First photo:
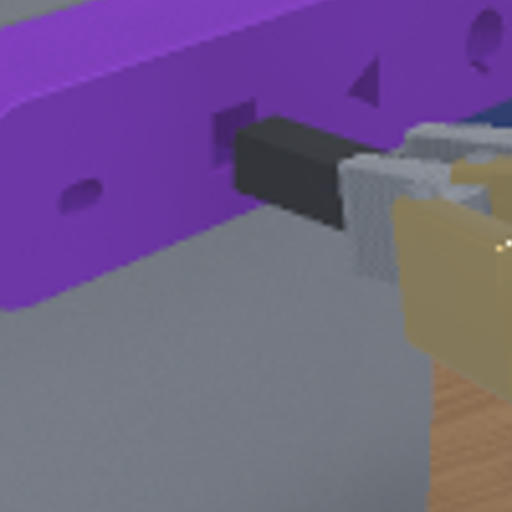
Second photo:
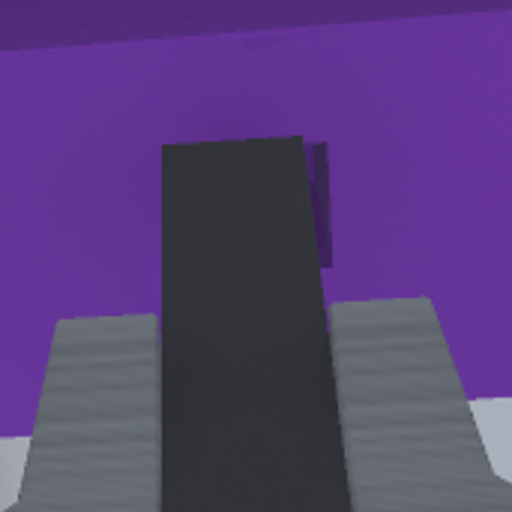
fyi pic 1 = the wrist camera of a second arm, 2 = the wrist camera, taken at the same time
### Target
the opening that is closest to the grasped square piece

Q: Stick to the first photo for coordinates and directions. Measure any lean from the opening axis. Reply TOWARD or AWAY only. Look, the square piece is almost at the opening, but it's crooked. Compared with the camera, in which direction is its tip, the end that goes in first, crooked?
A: TOWARD

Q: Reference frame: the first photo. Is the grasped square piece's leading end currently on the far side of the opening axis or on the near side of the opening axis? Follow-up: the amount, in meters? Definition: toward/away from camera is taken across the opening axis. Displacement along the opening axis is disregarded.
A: Far side, 0.0029 m

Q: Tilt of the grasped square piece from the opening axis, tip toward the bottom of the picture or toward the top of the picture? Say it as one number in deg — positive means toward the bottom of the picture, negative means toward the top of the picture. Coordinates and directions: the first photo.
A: 0
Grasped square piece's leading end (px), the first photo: (254, 151)
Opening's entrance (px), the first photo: (234, 136)
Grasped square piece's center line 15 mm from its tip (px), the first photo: (322, 176)
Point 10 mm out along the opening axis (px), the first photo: (277, 151)
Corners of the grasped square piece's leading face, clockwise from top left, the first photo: (234, 131), (275, 113), (273, 171), (232, 190)
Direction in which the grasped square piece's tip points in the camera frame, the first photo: [-0.73, -0.22, 0.64]
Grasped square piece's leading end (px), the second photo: (235, 203)
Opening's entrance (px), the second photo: (259, 211)
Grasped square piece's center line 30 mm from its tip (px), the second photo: (249, 415)
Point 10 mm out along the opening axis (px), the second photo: (269, 276)
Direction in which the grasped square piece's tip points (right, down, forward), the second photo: [0.02, -0.41, 0.91]
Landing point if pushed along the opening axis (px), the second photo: (233, 185)
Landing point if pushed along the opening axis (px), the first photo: (242, 147)

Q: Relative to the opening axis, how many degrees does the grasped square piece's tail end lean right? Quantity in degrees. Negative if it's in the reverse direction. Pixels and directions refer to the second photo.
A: -2

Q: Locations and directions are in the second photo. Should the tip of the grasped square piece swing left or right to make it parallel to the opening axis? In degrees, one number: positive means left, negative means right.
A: +2

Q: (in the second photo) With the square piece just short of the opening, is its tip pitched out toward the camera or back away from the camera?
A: Back away from the camera

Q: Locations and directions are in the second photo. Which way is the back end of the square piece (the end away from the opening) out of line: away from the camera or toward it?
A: Toward it
